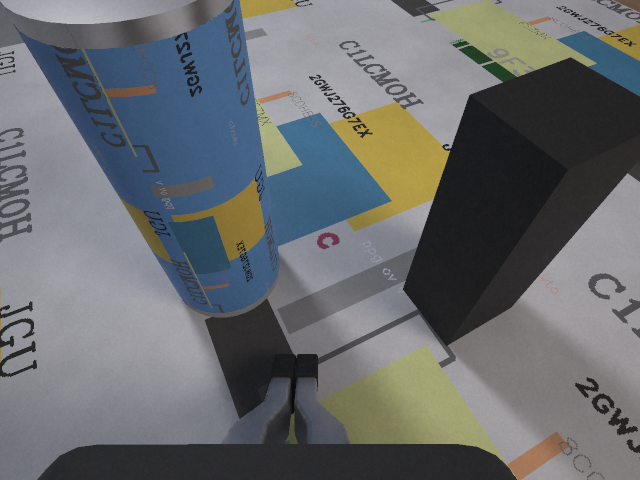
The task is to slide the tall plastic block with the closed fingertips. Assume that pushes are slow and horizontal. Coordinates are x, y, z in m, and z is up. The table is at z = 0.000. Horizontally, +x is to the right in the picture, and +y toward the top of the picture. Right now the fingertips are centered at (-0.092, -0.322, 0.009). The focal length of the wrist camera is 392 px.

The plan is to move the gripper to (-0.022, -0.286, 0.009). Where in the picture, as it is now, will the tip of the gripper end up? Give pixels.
(449, 294)

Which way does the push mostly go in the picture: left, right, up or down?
right

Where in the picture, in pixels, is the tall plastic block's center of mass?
(496, 230)

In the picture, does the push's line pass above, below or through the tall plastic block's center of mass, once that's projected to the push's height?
Through it

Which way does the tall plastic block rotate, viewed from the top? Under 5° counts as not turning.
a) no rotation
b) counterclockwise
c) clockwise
a

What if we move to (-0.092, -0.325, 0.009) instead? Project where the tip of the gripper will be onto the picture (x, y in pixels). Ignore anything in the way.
(296, 377)

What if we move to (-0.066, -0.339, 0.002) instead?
(361, 419)

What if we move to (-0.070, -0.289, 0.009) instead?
(345, 299)

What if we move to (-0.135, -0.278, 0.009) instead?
(209, 279)

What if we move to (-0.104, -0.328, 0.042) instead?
(253, 359)
